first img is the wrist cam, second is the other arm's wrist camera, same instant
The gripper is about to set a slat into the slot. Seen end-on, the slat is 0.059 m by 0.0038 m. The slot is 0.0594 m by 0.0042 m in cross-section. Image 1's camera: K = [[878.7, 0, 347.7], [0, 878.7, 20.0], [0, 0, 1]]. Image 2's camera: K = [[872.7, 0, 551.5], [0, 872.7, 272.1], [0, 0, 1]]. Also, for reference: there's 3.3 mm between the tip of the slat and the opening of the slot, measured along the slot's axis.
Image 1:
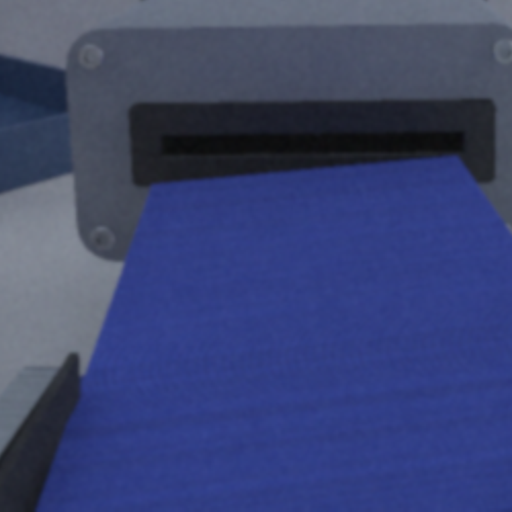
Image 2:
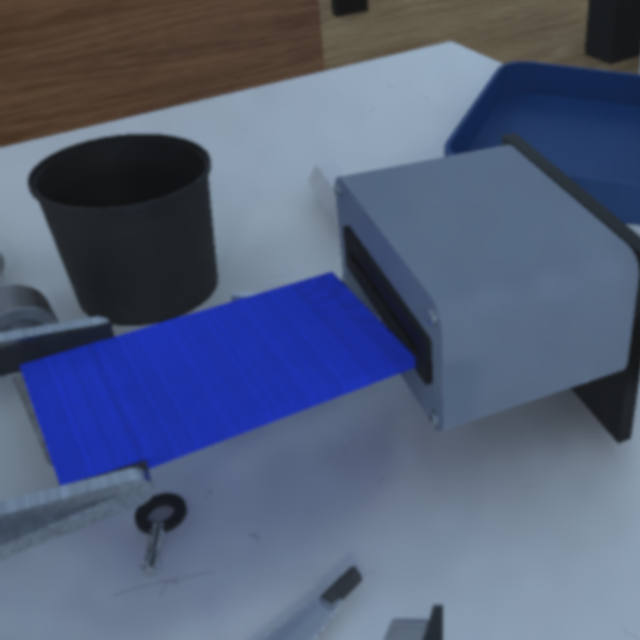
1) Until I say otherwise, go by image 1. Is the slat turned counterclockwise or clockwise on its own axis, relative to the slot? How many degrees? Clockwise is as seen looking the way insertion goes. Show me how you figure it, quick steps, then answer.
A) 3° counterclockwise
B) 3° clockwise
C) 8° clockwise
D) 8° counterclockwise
Across its tip, its midline runs from (153, 193) to (457, 164)
Matched to the slot, that would run from (152, 186) to (457, 171)
So it's rolled about 3° counterclockwise
Answer: A
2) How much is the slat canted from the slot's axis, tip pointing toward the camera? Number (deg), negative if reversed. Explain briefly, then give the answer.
Tip at (307, 179)
50 mm back along its center line: (326, 301)
If it were straight, that would be at (287, 302)
The difference has a component of 6.1 px toward the camera
At about 6.81 px/mm, that's 6.1 / 6.81 = 0.9 mm
Its rear end leans asin(0.9 / 50) = 1° that way, so its tip points away from the camera
Answer: -1
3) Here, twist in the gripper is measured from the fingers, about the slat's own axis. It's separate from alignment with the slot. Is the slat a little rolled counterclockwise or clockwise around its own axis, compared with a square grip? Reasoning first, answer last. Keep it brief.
Across its tip, its midline runs from (153, 193) to (457, 164)
Square in the fingers, that would run from (152, 182) to (457, 175)
So it's rolled about 4° counterclockwise
Answer: Counterclockwise
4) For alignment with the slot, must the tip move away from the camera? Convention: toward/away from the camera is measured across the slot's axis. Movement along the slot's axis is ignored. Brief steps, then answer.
Image 1: tip at (307, 179), slot at (312, 144)
Image 2: tip at (371, 315), slot at (381, 299)
Let g be the gap along the axis, d the offset away from image 1's camera, and s the offset to the right in image 1
s ≈ 0.1 mm
In image 1 it looks 6.7 mm out along the axis: 0.3 g + 0.95 d = 6.7
In image 2 it looks 4.3 mm out along the axis: 0.97 g + 0.19 d - 0.18 s = 4.3
Solving: g = 3.3 mm, d = 6.0 mm
Answer: No
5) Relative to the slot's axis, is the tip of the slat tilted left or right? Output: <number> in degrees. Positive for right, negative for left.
-6
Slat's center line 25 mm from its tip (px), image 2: (296, 341)
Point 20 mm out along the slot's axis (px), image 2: (319, 315)
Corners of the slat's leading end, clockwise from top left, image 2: (332, 271), (415, 357), (416, 367), (333, 280)
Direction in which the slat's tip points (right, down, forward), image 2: [0.81, -0.28, 0.52]
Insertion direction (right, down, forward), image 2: [0.87, -0.23, 0.44]
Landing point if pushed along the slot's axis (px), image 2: (381, 313)
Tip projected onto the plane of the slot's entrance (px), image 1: (308, 173)
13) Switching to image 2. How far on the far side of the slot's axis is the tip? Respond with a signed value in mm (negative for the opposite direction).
4.3
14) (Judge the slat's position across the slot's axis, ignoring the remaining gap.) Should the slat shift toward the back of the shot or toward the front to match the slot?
Toward the front
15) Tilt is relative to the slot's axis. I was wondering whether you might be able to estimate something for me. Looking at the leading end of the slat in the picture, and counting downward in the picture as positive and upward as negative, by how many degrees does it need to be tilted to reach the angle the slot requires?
+4°
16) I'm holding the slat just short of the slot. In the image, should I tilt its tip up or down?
Down
